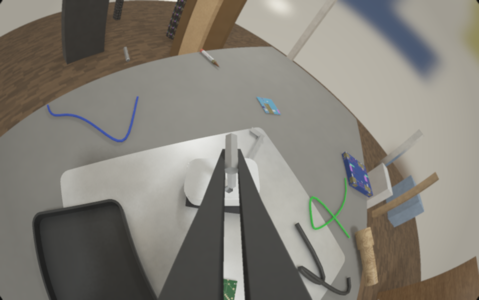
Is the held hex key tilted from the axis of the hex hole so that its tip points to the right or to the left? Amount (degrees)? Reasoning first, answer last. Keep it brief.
Tip at (231, 184)
50 mm back along its center line: (231, 151)
If it were straight, that would be at (231, 151)
The difference has a component of 0.2 px to the left
At about 1.48 px/mm, that's 0.2 / 1.48 = 0.1 mm
Its back end leans asin(0.1 / 50) = 0° that way
=> 0 degrees
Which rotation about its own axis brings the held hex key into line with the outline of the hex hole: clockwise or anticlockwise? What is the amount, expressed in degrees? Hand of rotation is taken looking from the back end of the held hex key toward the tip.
Can't tell exactly from this view: probably between 16 degrees clockwise and 13 degrees anticlockwise. I'd look again from closer, or from another side.
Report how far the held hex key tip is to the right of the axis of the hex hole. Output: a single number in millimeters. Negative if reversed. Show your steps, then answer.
Tip at (231, 184), hex hole at (228, 189)
Gap along the axis ≈ 7.0 mm
Pushed straight in, it lands at (231, 188)
Its miss has a component of 3.0 px to the right
Scale that way ≈ 1.05 px/mm
Offset = 3.0 / 1.05 = 2.9 mm
=> 2.9
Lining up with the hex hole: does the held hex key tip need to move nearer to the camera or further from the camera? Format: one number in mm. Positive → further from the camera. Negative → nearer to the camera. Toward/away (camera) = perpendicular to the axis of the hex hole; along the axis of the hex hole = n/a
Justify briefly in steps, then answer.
Tip at (231, 184), hex hole at (228, 189)
Gap along the axis ≈ 7.0 mm
Pushed straight in, it lands at (231, 188)
Its miss has a component of 0.8 px further from the camera
Scale that way ≈ 0.95 px/mm
Offset = 0.8 / 0.95 = 0.8 mm
=> -0.8
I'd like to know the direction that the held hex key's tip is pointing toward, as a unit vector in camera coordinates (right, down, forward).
[-0.03, 0.61, 0.79]
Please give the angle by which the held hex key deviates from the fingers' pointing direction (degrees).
65
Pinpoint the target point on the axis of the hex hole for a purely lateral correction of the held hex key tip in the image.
(228, 185)
